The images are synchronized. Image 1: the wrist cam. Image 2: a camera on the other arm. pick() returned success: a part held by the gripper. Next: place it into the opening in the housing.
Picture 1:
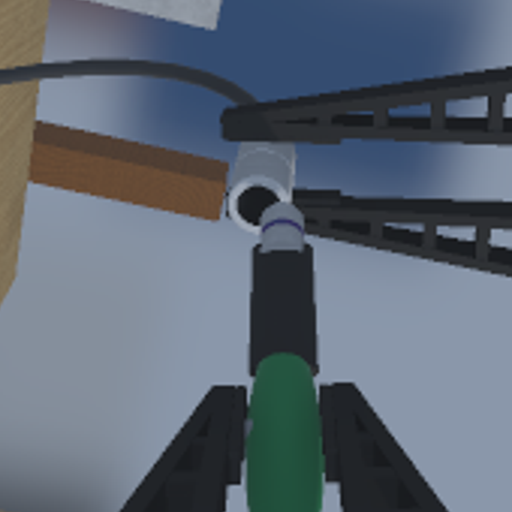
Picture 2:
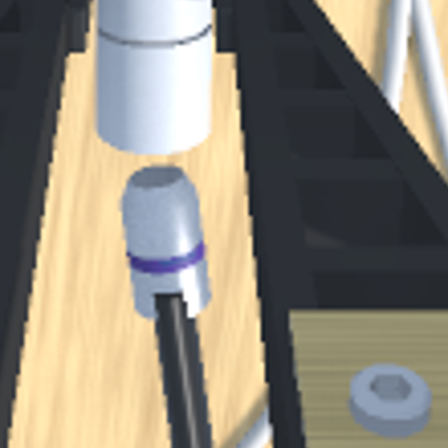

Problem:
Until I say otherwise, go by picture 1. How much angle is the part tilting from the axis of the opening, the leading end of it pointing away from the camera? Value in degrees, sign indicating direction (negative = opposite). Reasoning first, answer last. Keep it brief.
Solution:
If it were straight, the part would be seen about 28° from end-on
It's seen about 35° from end-on
Its rear end leans 35 - 28 = 7° away from the camera, so its leading end points toward the camera
Answer: -7
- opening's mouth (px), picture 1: [258, 206]
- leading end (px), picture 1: [282, 214]
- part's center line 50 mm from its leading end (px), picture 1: [283, 405]
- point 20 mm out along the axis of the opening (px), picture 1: [249, 258]
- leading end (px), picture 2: [156, 176]
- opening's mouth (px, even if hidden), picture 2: [153, 131]
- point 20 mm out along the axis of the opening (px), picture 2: [153, 300]
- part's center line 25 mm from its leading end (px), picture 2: [185, 397]
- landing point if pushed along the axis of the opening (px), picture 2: [155, 150]
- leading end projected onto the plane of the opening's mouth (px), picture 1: [282, 207]
